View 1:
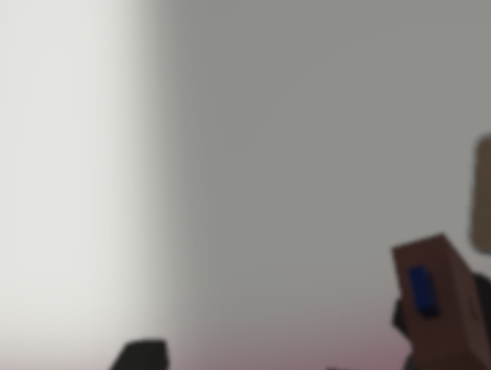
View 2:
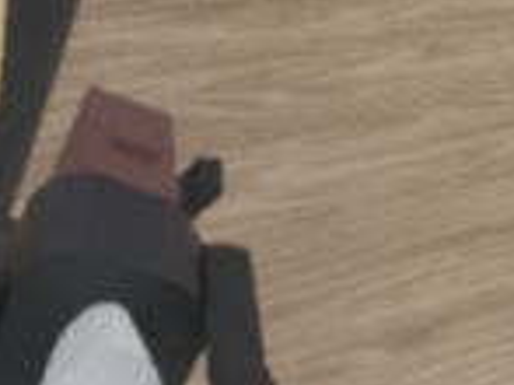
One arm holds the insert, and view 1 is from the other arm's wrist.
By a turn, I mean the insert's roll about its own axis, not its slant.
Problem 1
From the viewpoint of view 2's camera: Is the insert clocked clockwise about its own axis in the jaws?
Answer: Yes
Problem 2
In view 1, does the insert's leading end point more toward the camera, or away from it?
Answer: Toward
